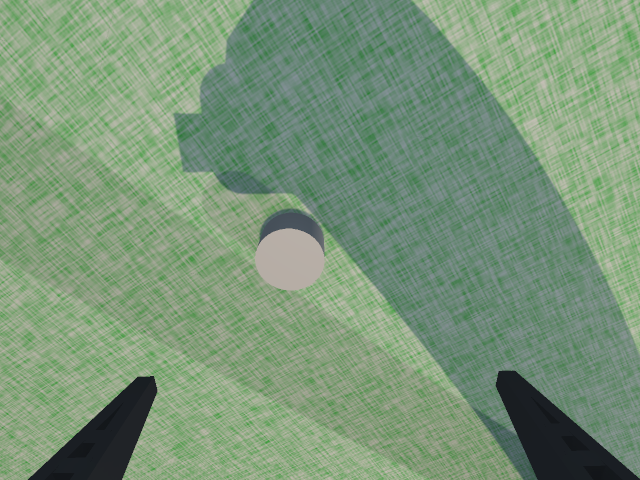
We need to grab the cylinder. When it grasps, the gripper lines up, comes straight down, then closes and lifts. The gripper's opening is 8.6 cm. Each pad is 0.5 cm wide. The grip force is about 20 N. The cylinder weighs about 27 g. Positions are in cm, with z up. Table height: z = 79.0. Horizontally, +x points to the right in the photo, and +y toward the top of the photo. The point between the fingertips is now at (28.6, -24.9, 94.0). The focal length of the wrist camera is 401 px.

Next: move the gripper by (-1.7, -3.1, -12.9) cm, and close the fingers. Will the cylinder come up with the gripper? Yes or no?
Yes

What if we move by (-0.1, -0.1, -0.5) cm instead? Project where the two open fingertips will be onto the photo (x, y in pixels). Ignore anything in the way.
(157, 371) and (483, 365)

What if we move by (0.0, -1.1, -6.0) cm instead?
(216, 294) and (431, 290)

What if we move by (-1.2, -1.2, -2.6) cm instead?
(154, 353) and (421, 349)

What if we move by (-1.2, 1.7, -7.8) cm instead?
(189, 212) and (397, 208)

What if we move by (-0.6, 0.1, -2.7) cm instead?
(168, 316) and (443, 311)

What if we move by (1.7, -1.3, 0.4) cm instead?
(225, 433) and (560, 429)

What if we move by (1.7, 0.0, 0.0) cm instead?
(224, 383) and (565, 378)
